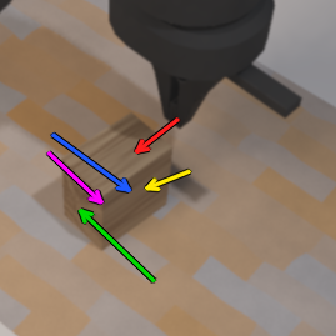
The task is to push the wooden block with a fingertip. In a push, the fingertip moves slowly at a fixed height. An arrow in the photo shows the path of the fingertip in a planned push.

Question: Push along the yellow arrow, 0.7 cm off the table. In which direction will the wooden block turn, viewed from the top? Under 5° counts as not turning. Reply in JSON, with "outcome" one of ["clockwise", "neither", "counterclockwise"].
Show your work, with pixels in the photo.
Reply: The push goes from (189, 171) to (147, 188).
In the photo, it goes mostly left.
The center of mass is at (116, 182). Projected to the push's height, it's at (116, 200).
The push's line passes through the center of mass.
Pushing left, through the center of mass, slides it with almost no turn.
Answer: {"outcome": "neither"}
